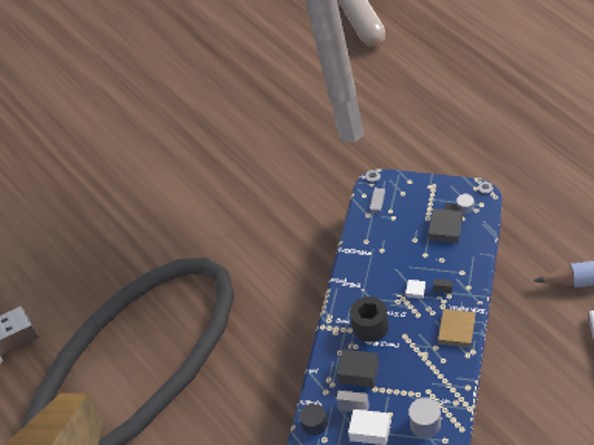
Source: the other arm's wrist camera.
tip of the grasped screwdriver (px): (351, 135)
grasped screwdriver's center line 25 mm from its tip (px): (325, 22)
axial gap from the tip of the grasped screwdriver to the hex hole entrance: 60.3 mm
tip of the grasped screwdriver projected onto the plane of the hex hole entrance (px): (373, 312)
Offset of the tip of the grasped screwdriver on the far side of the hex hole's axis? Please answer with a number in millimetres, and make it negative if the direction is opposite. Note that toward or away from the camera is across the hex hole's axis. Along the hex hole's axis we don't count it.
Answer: -0.6
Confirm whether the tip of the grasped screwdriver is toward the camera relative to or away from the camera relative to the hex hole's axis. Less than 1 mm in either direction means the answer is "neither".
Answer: neither
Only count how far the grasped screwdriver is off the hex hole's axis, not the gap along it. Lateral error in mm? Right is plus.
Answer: 1.4 mm
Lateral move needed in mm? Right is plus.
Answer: -1.4 mm
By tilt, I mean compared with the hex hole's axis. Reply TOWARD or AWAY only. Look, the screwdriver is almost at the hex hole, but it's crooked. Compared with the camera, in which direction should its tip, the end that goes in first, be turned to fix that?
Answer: AWAY
